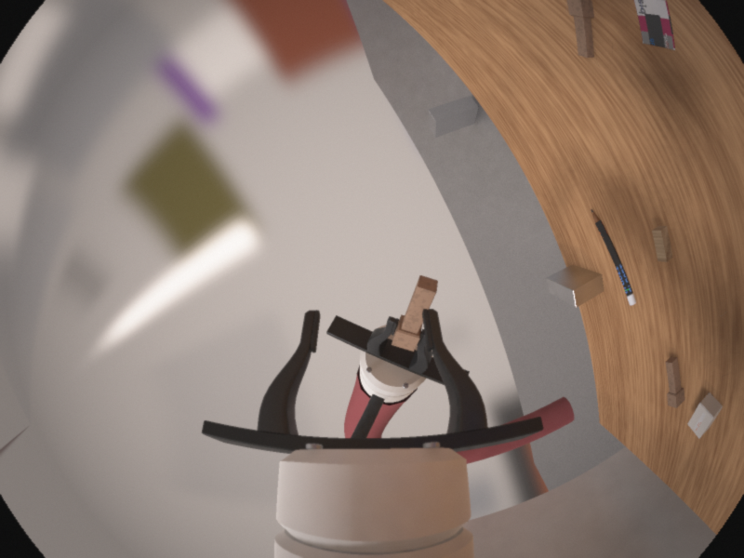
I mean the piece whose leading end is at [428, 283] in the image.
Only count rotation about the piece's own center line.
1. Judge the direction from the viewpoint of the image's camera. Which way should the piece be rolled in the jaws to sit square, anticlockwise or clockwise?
clockwise
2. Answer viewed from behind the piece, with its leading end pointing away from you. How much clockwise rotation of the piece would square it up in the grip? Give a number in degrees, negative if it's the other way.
-8
